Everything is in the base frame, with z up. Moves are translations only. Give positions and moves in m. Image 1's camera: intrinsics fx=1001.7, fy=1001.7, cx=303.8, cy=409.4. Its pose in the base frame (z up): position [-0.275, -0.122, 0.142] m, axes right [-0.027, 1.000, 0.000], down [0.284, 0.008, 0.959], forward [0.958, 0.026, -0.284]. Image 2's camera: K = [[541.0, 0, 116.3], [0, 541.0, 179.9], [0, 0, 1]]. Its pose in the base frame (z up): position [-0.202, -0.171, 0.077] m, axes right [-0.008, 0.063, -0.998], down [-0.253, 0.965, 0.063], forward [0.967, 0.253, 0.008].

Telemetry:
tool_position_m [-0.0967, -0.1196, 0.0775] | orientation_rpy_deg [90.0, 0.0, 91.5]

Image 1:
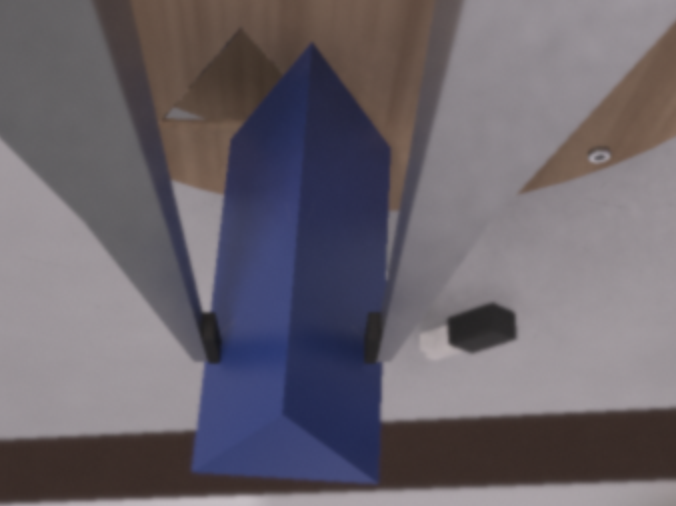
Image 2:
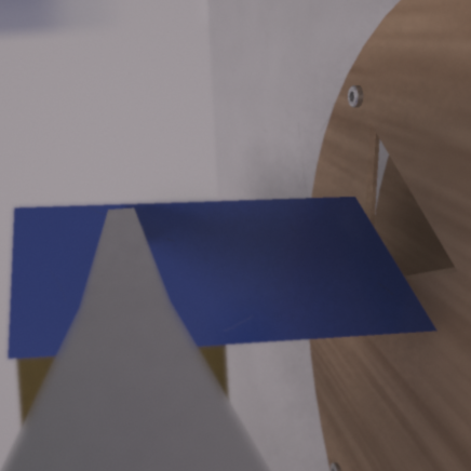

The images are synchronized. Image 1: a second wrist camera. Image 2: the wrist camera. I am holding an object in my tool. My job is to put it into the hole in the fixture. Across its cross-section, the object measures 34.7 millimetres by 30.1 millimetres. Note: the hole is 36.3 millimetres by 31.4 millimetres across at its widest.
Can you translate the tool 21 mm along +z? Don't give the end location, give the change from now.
[0.0000, 0.0000, 0.0210]

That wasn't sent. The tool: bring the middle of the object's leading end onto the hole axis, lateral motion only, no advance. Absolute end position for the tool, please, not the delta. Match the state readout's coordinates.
[-0.0974, -0.1334, 0.0775]
